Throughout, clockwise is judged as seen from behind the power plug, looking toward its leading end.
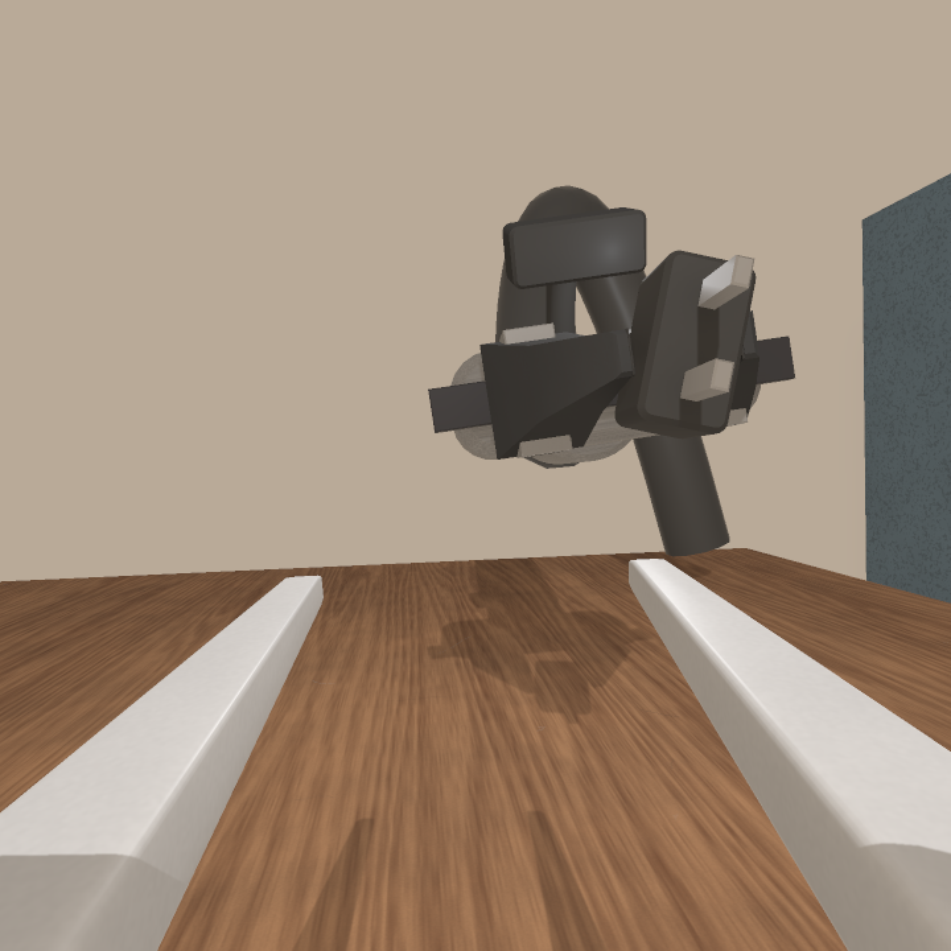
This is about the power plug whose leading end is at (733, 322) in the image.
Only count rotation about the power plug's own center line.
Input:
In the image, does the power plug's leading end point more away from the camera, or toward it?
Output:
Toward
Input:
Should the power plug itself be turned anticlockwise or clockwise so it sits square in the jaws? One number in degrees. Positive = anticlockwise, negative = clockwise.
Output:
-20
